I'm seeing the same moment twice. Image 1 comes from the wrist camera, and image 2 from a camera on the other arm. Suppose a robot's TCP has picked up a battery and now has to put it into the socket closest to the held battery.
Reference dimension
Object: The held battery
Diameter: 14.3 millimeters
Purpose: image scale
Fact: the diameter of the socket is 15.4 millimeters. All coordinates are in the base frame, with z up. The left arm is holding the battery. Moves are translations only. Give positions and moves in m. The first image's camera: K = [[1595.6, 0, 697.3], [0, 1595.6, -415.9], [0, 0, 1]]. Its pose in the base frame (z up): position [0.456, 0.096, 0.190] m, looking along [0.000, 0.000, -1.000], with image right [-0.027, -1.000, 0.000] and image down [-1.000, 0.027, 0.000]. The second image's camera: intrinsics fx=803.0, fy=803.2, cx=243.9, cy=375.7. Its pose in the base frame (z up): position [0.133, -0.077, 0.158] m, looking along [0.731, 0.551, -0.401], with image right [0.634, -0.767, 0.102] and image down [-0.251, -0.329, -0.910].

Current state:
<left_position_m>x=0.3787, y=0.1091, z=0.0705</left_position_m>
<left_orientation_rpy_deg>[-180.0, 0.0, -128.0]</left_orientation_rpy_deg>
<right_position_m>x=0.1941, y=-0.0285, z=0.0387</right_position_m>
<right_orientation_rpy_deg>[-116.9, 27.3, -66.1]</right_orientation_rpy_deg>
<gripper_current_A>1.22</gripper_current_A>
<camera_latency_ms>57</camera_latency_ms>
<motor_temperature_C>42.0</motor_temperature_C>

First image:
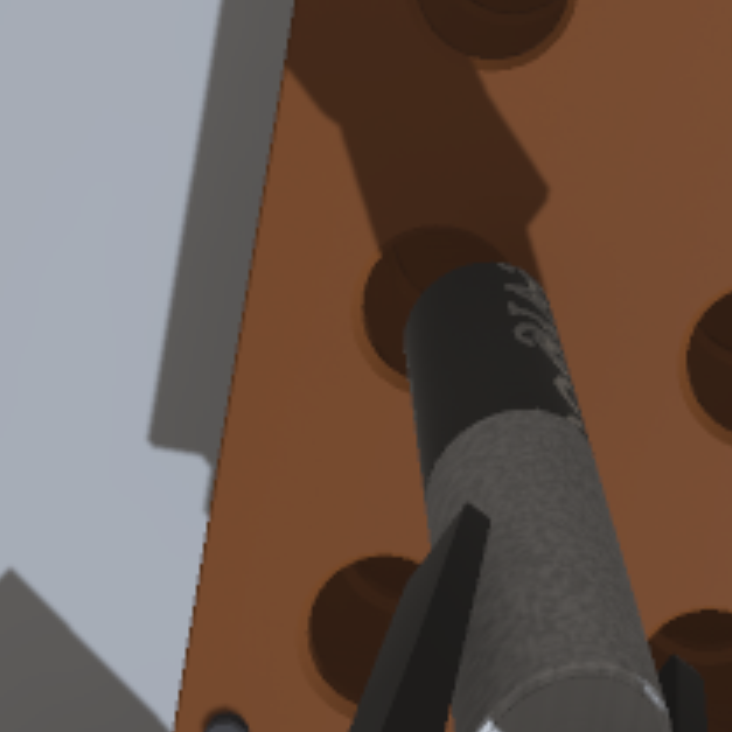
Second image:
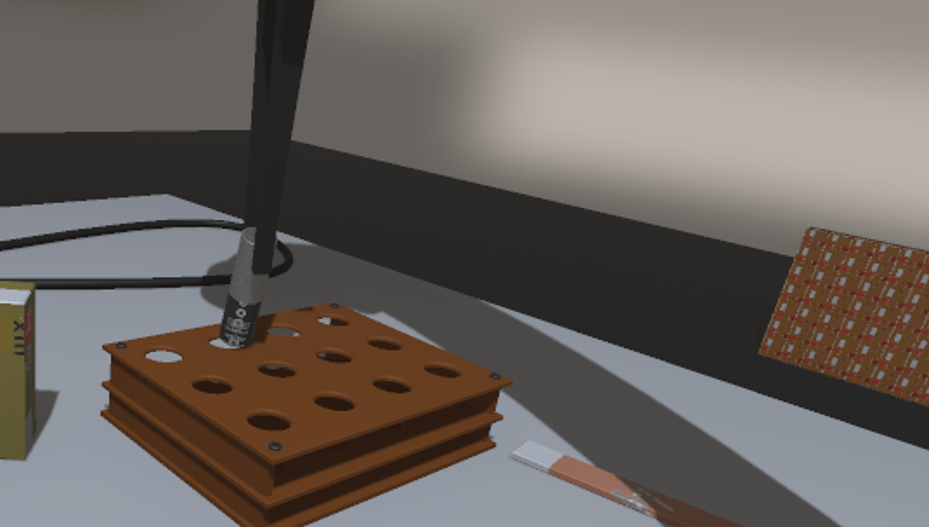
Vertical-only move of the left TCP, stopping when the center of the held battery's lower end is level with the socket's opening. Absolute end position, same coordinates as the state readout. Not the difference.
x=0.3787, y=0.1091, z=0.0673
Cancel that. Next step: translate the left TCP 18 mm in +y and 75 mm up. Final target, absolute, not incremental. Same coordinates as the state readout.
x=0.3787, y=0.1271, z=0.1455
